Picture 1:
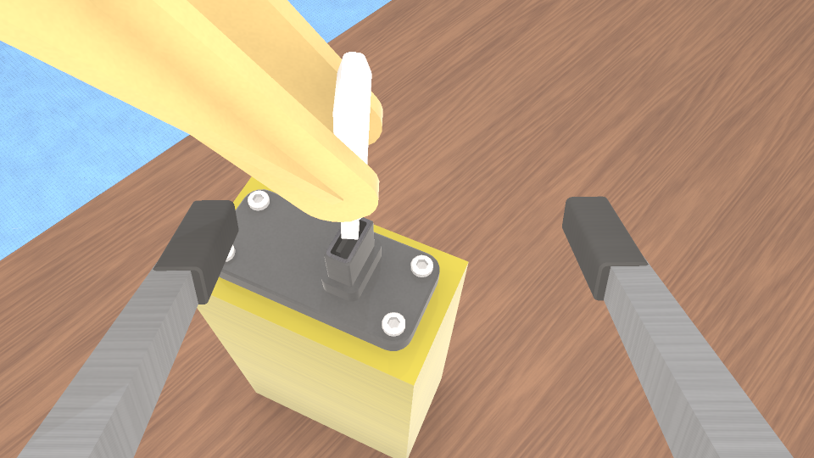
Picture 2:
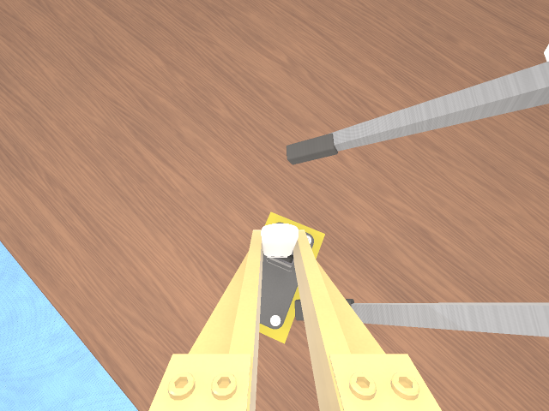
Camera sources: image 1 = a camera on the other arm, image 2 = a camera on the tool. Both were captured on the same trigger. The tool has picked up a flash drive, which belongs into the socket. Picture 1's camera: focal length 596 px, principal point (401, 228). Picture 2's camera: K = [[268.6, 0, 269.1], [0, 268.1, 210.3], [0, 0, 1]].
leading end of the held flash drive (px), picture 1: (351, 220)
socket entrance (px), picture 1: (348, 237)
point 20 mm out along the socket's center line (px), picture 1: (343, 195)
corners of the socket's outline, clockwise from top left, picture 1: (351, 216), (367, 222), (346, 259), (329, 252)
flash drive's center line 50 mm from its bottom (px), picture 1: (352, 84)
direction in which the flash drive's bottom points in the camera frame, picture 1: [-0.08, 0.52, 0.85]
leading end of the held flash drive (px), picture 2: (277, 254)
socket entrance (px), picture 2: (283, 255)
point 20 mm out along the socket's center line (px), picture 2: (285, 251)
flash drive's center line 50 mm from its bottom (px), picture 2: (280, 231)
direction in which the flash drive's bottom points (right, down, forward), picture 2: [0.00, 0.34, 0.94]
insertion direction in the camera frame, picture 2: [-0.01, 0.28, 0.96]
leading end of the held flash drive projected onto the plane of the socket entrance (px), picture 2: (276, 254)
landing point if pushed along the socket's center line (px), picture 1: (351, 225)

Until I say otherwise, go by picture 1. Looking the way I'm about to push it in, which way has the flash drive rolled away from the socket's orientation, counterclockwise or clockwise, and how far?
Counterclockwise, 22.9°.

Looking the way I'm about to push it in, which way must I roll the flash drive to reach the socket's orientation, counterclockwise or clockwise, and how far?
Clockwise, 22.9°.

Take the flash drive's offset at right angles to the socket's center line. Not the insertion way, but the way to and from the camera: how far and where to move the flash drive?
3.7 mm closer to the camera

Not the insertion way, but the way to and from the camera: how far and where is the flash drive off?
3.7 mm too far from the camera

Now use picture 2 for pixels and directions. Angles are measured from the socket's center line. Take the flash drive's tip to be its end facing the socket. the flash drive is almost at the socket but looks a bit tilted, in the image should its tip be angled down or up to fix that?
its tip should be angled up.

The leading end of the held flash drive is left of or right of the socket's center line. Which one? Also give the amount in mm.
left, 3.8 mm

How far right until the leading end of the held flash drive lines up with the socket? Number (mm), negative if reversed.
3.8
